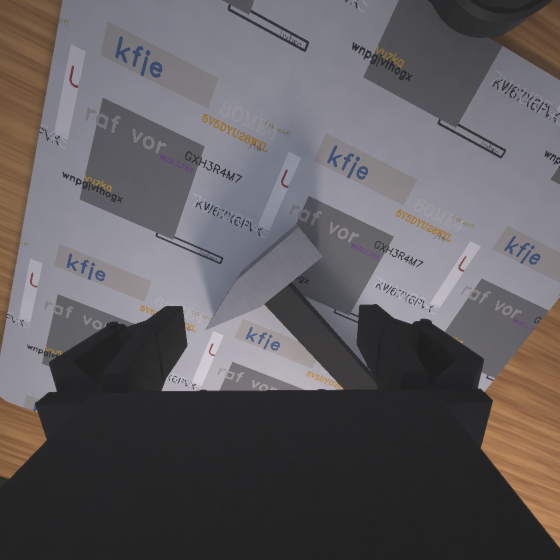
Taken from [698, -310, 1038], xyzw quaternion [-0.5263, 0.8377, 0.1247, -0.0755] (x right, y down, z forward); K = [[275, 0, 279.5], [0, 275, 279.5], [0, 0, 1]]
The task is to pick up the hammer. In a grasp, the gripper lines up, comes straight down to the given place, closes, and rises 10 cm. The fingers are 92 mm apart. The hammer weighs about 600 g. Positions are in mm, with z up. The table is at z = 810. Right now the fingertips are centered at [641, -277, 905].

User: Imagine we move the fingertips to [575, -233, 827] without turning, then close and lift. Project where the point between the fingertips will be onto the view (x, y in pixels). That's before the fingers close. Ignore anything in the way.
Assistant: [263, 367]

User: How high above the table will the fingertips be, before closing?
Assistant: 17 mm

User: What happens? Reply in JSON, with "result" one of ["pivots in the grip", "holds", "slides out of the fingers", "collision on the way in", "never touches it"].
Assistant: {"result": "collision on the way in"}
